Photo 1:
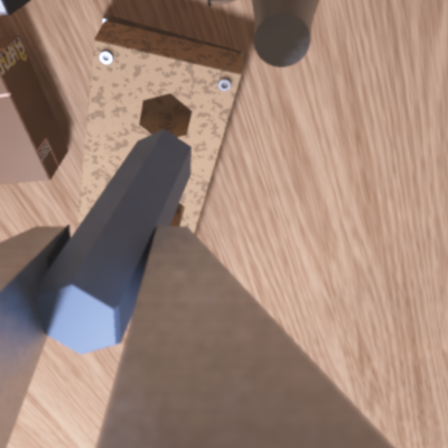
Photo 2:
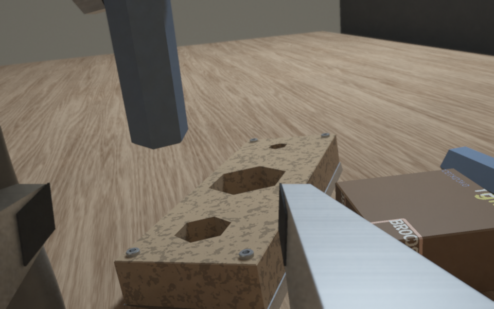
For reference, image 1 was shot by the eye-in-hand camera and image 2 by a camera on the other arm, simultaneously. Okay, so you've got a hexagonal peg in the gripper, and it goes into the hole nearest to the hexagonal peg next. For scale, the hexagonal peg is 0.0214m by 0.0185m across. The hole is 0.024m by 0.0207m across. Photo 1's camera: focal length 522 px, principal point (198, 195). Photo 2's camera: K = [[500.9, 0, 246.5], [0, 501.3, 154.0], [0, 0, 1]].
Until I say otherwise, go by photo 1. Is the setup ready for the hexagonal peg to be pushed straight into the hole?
No. Swing the hexagonal peg's tail end 8 degrees right and 8 degrees away from the camera, pivoting on its tip. Twist it 11 degrees clockwise, as seen from its tail end. Shift the hexagonal peg 0.29 cm left and 1.17 cm away from the camera. Then guide it straight in.
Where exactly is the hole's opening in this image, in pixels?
(165, 118)
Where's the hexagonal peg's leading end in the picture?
(164, 157)
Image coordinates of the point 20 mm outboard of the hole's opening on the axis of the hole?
(159, 145)
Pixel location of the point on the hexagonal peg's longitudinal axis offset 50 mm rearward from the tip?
(119, 240)
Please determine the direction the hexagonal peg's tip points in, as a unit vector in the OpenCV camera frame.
[0.18, -0.49, 0.85]
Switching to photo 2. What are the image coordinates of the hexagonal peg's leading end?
(160, 137)
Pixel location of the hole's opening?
(202, 228)
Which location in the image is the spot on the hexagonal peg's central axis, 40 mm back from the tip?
(142, 28)
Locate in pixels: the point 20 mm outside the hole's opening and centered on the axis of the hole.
(193, 183)
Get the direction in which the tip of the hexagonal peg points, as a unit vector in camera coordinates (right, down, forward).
[0.07, 0.89, 0.45]
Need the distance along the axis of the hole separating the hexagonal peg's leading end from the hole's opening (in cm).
4.26 cm
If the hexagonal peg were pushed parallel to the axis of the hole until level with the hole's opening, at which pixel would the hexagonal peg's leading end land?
(183, 242)
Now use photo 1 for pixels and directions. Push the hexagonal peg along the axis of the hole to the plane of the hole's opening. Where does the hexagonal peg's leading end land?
(177, 95)
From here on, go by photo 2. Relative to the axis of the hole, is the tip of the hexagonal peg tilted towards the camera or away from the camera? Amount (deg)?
away, 11 degrees
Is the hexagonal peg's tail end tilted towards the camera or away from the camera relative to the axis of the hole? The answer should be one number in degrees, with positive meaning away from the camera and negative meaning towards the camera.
-11
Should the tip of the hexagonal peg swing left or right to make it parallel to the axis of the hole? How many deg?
right, 3 degrees
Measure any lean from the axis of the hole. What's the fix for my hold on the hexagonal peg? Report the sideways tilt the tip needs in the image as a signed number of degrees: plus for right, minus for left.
3°
